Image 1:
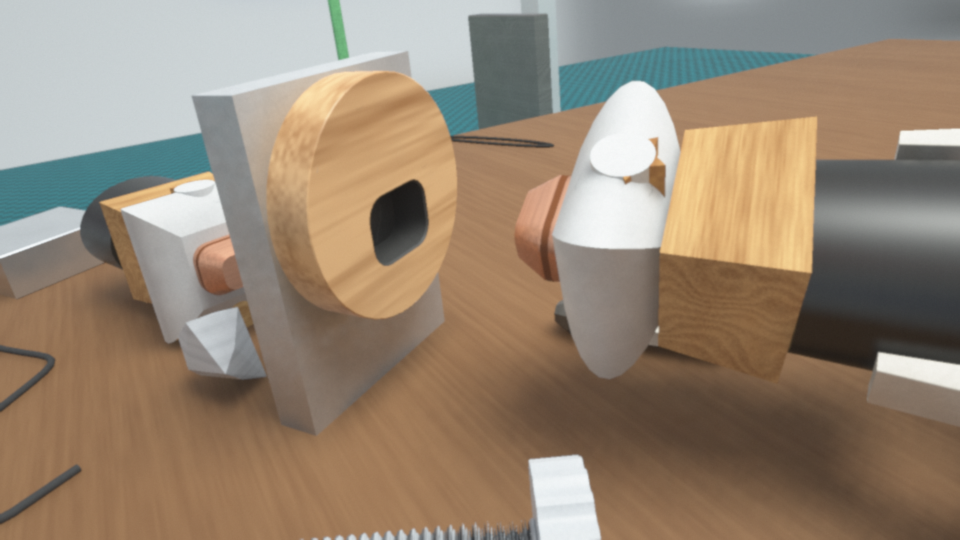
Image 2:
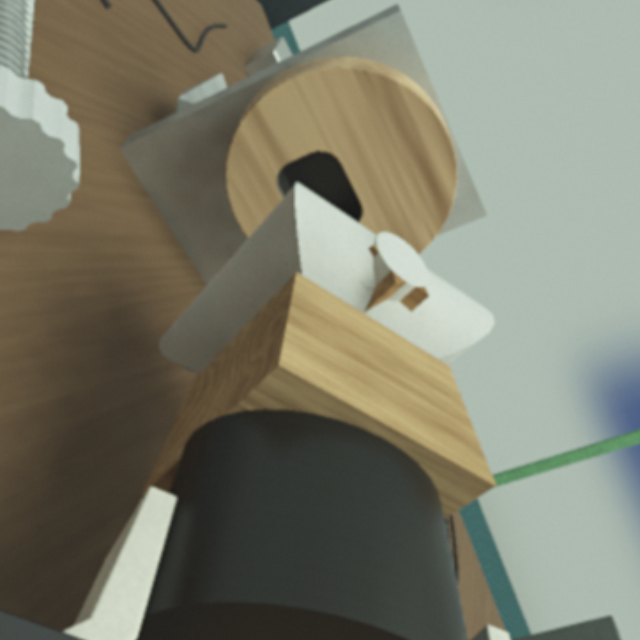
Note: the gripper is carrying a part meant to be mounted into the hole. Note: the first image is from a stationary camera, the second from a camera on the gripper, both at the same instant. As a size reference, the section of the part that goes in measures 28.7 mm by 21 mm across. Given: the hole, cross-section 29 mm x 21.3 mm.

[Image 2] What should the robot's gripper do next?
Tilt the part's rear end 8° towards the camera, pivoting on its tip. Roll it 26° clockwise, as seen from its rear end. Shift the part 3.1 mm left and 1.0 mm towards the camera. Then slide it straight in.
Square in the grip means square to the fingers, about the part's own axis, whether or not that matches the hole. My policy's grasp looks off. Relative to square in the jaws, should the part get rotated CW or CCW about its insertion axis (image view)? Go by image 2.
CCW
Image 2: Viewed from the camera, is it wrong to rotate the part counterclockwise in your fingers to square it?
No
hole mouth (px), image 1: [401, 221]
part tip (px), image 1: [525, 224]
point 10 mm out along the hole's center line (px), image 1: [427, 224]
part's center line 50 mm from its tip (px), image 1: [708, 244]
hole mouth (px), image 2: [320, 196]
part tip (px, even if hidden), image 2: [325, 262]
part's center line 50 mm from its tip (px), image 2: [318, 404]
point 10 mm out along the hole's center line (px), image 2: [318, 209]
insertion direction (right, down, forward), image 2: [0.04, -0.44, 0.90]
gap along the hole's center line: 42.4 mm
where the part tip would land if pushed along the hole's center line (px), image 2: [329, 200]
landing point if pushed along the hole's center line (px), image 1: [404, 212]
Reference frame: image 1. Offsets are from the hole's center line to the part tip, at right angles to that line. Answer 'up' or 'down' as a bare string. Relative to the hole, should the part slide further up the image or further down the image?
down
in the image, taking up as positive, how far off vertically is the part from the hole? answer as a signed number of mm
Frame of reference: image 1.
+3.0 mm
